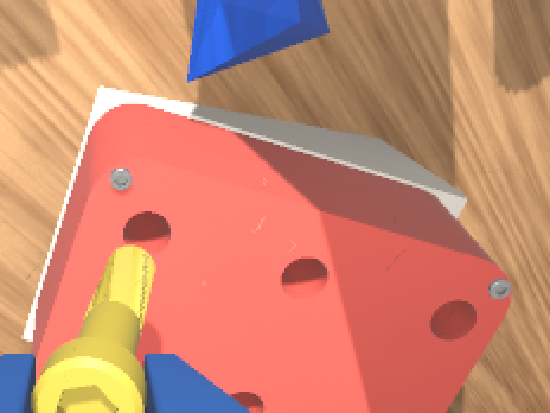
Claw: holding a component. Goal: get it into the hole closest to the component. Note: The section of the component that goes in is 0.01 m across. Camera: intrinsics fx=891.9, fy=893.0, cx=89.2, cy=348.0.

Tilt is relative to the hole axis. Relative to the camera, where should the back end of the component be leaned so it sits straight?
Away from the camera

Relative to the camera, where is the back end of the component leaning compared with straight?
Toward the camera

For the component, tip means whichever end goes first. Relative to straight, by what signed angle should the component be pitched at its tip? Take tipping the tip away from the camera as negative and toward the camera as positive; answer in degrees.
+10.0°

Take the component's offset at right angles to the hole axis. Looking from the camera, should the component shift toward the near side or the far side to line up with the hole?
Far side

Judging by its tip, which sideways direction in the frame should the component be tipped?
Left

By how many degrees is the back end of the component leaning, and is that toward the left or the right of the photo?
6.4°, toward the left.

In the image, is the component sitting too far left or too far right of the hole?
Left
